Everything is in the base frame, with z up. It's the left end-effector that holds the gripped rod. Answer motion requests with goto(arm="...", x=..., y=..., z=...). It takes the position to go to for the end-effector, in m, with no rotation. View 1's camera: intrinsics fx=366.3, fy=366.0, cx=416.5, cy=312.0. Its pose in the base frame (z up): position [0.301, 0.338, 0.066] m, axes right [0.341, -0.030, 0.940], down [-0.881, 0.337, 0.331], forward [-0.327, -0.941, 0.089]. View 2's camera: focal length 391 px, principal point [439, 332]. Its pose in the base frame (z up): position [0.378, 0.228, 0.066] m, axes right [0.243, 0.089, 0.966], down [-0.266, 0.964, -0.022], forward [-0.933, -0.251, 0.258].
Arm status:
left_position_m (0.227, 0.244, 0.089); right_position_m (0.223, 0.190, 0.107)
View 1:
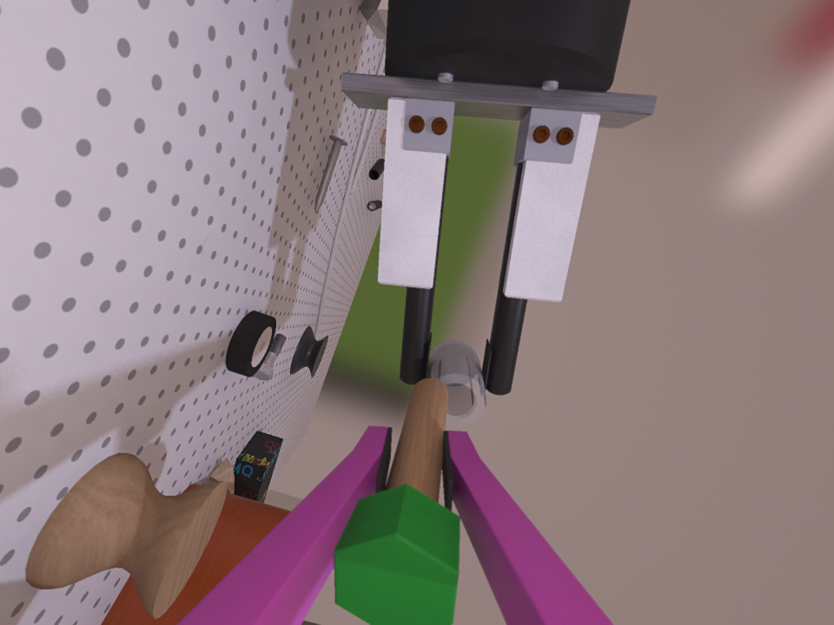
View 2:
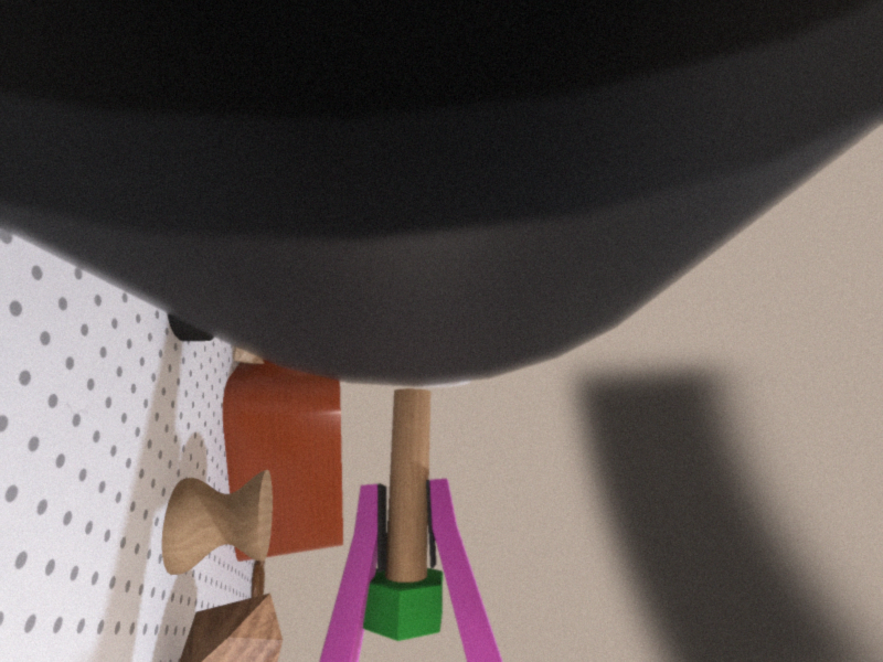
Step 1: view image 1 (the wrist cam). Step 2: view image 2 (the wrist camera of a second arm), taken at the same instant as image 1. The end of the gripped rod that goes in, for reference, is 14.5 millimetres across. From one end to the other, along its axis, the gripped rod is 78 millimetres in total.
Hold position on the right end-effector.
goto(arm="right", x=0.223, y=0.190, z=0.107)
